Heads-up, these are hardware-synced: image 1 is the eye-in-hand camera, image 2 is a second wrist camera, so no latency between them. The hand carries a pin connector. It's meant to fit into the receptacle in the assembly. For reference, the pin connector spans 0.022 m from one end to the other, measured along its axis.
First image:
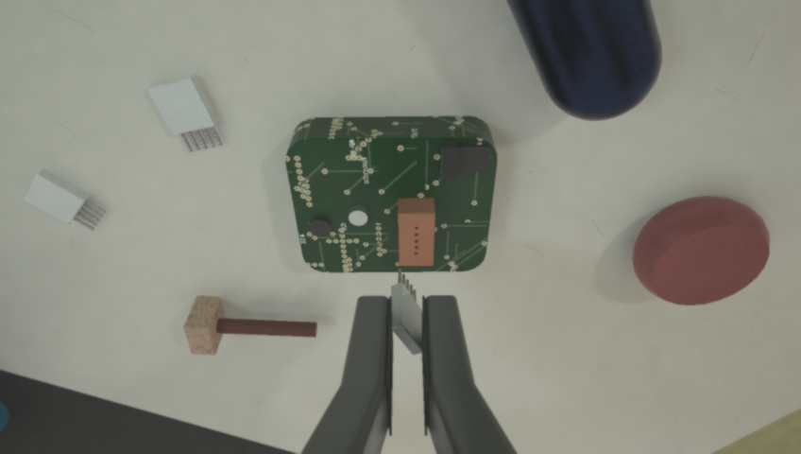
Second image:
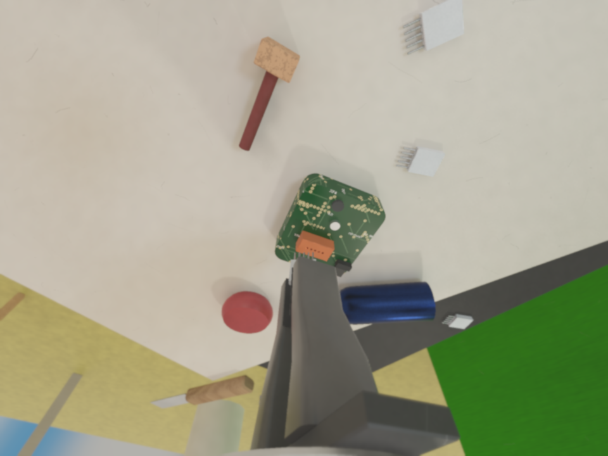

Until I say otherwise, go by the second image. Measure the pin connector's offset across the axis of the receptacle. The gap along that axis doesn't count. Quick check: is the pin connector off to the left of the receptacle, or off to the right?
It's off to the left.
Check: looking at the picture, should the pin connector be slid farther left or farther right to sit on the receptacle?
Farther right
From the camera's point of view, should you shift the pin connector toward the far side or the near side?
The far side
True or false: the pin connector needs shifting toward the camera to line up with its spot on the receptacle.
False
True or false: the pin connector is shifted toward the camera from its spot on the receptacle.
True
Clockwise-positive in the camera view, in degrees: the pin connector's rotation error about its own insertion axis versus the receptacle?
-26°
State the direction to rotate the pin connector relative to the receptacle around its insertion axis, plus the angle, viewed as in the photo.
clockwise, 26°
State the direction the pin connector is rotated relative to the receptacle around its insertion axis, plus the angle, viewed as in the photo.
counterclockwise, 26°
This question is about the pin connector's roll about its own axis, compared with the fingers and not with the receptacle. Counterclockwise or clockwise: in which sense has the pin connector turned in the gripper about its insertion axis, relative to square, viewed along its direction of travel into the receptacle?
Counterclockwise
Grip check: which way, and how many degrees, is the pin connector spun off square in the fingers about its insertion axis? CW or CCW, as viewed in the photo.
CCW 26°
